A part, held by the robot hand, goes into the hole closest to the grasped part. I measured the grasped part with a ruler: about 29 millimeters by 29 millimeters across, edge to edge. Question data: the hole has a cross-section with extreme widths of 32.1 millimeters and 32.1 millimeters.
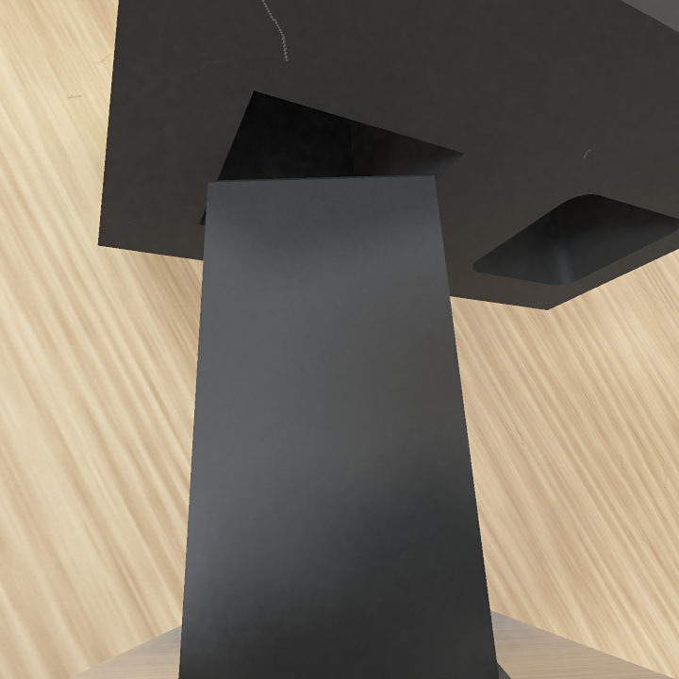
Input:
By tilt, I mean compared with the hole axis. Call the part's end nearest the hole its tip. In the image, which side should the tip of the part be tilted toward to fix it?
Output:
Left
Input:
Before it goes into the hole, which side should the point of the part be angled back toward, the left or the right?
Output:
It should be angled back toward the left.
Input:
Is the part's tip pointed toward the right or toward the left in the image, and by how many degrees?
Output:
Toward the right, 2°
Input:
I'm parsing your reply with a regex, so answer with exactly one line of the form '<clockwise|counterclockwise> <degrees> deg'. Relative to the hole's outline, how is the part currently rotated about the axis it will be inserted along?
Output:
counterclockwise 25 deg
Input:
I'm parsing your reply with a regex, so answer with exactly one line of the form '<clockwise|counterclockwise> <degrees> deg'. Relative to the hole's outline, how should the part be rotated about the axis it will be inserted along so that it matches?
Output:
clockwise 25 deg
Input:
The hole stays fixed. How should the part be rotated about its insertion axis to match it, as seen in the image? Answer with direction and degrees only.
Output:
clockwise 25 degrees
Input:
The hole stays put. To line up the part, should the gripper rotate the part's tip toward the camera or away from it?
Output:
Rotate the tip 2° toward the camera.
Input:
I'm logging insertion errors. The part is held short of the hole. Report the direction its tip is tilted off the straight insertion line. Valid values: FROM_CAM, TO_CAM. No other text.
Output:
FROM_CAM
